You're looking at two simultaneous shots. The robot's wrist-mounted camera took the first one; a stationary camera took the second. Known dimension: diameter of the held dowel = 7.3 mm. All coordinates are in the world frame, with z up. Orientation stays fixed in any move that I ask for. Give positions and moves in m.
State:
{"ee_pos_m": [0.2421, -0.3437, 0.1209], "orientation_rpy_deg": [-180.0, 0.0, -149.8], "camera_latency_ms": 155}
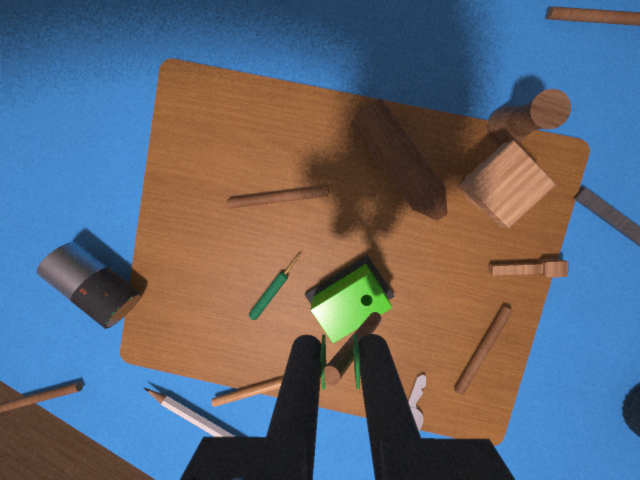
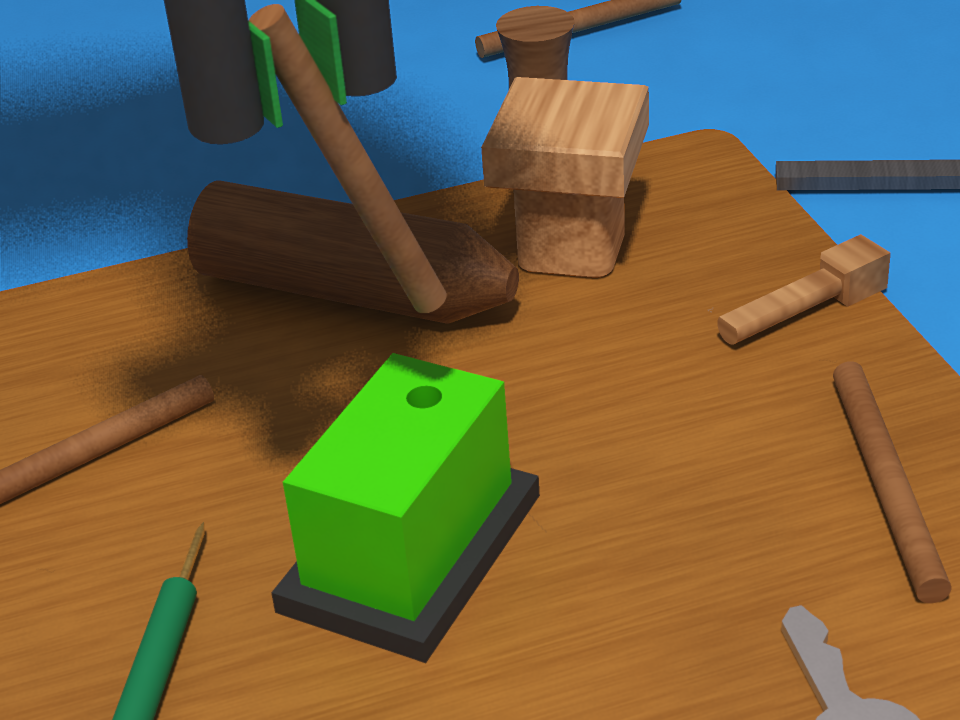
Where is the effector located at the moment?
[0.2421, -0.3437, 0.1209]
